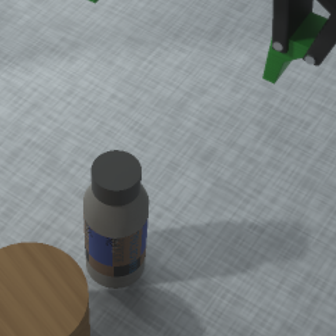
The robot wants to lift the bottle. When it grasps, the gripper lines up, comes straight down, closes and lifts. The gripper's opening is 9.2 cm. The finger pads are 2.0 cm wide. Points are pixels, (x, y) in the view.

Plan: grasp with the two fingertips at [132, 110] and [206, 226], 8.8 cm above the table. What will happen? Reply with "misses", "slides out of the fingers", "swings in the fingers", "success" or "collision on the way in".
misses
